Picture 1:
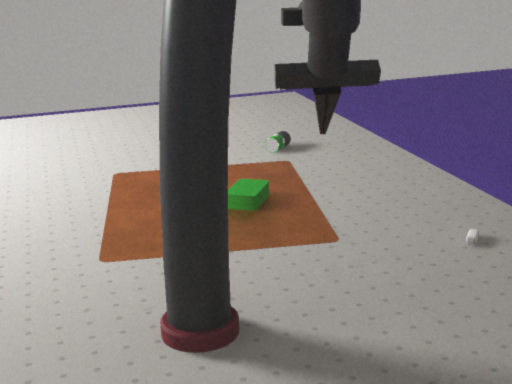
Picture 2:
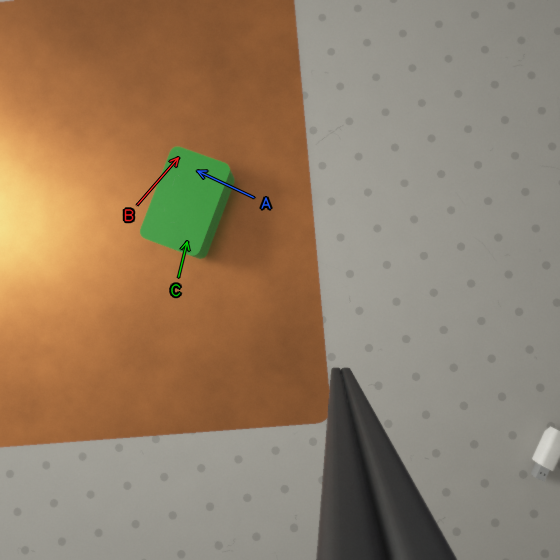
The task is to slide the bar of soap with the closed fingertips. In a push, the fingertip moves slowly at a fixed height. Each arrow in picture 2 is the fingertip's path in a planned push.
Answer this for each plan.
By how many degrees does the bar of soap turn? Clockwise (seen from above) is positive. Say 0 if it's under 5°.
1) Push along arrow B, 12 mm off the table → 11
